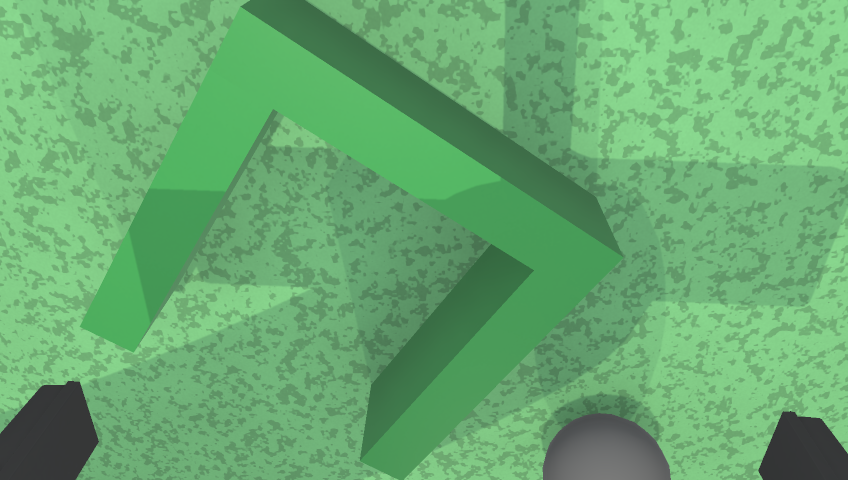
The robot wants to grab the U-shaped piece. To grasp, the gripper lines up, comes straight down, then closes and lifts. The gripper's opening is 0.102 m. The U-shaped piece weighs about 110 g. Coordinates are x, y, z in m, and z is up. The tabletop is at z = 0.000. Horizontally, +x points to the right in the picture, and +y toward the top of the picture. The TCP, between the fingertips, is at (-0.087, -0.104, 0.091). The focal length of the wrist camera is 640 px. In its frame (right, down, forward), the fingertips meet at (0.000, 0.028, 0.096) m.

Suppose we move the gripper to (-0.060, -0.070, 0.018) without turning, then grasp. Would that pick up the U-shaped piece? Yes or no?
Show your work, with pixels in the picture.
Open fingertips: (328, 60) and (789, 76)
Their height above the table: 0.018 m
Way in: a finger hits the U-shaped piece at (312, 106).
Answer: No
